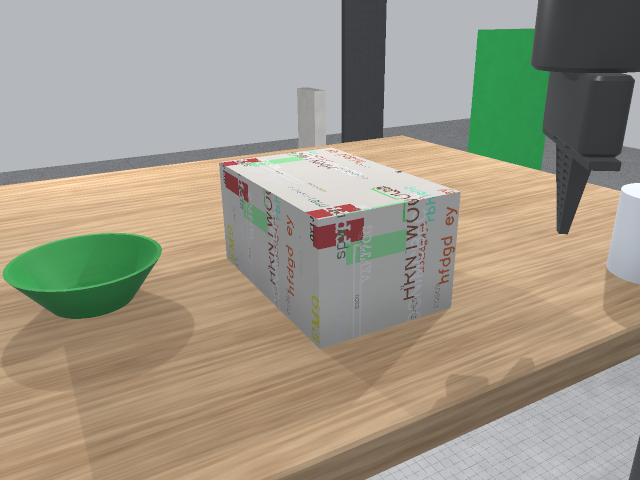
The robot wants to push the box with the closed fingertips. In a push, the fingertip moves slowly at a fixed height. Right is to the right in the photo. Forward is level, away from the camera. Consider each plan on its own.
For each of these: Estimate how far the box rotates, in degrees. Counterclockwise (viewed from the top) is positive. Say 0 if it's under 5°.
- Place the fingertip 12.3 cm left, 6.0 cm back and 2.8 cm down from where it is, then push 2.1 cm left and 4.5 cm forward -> 0
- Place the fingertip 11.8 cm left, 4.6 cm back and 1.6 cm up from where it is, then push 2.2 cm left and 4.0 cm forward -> 0
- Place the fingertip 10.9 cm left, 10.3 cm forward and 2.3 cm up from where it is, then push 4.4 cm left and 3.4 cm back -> 0
